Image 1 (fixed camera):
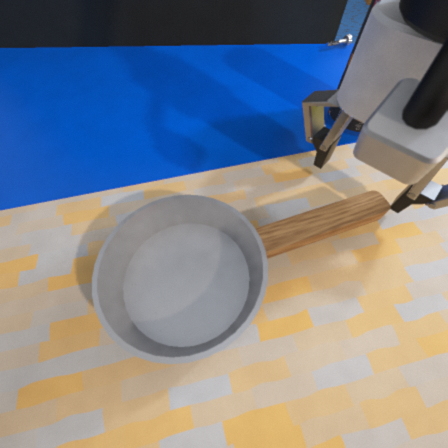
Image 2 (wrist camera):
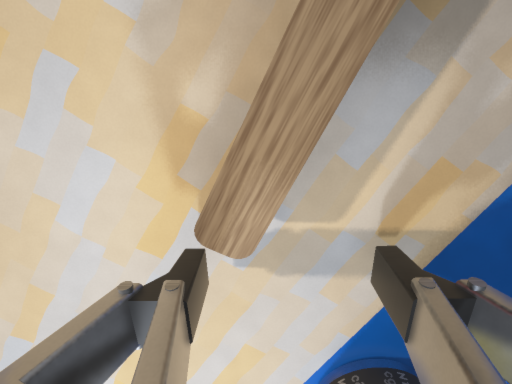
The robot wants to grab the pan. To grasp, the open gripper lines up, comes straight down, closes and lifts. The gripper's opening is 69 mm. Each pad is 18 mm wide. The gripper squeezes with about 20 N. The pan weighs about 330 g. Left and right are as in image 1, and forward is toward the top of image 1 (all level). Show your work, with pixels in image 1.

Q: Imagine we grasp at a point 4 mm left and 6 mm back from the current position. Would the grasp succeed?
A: Open fingertips: (322, 168) and (390, 207)
Their height above the table: 14 mm
Way in: clear.
The fingers overlap it by 15 mm from their tips.
They only catch its edge, so the first finger pushes it aside.
Answer: No
